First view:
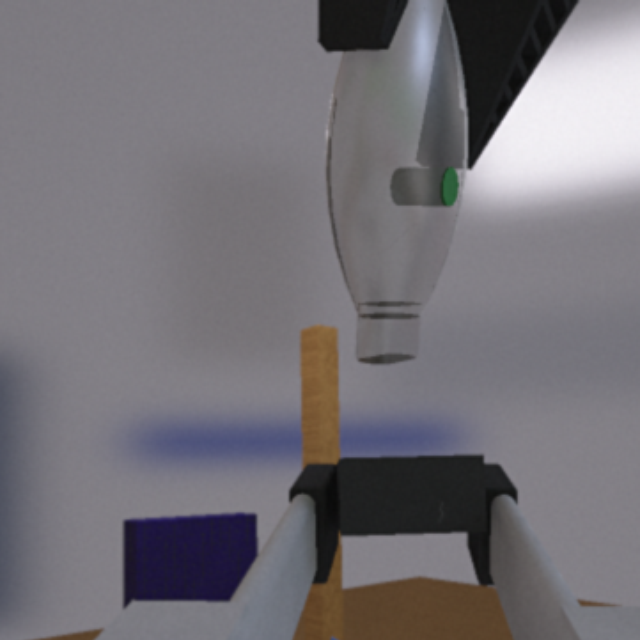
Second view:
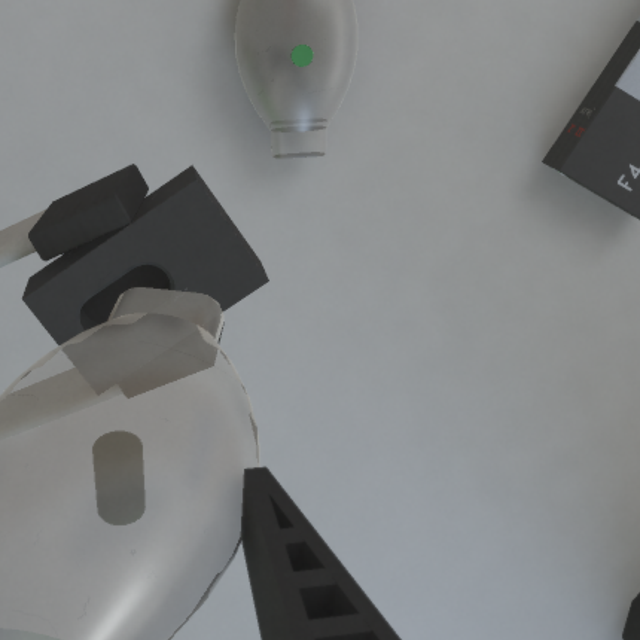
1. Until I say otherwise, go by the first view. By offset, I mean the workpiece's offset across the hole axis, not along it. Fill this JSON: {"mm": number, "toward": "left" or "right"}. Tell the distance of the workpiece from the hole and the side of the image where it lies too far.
{"mm": 2, "toward": "left"}
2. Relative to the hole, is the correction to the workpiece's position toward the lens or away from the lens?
Toward the lens
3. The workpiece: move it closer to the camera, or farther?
Closer
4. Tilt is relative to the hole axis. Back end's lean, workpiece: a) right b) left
a
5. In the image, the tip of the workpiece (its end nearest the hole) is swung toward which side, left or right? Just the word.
left
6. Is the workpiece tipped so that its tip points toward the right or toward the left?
Its tip points toward the left.
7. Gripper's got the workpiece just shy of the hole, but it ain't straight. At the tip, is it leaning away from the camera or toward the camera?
Away
